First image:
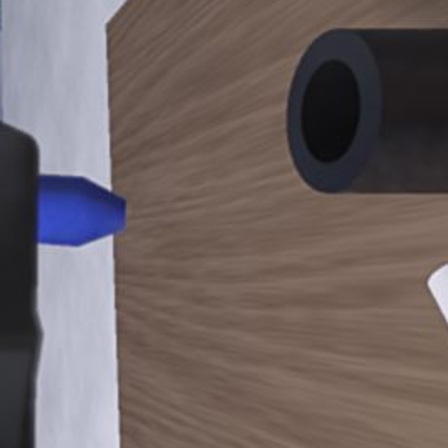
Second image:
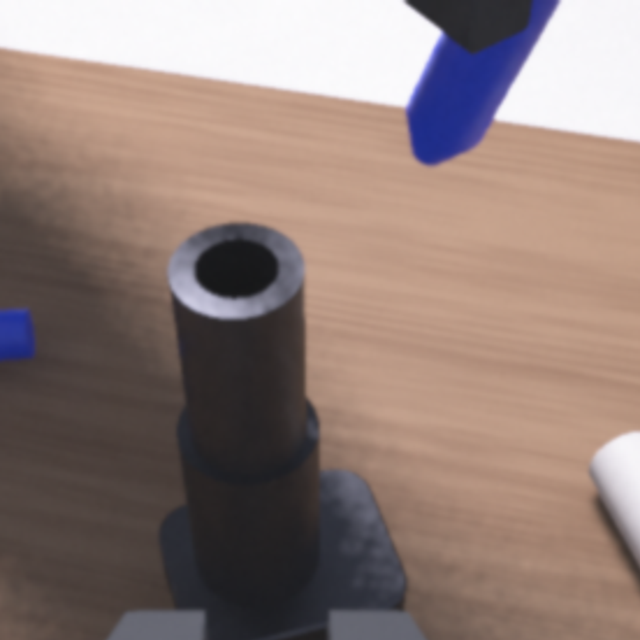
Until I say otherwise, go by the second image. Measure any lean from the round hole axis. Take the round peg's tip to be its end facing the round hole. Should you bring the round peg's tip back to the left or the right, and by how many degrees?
The right, 16°

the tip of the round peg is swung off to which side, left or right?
left

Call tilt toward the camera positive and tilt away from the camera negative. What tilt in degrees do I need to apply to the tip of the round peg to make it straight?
+11°

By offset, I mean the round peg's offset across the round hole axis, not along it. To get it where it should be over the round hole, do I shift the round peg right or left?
left

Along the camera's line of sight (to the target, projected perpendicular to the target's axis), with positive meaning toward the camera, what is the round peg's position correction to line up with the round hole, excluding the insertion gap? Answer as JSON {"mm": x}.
{"mm": 3.6}
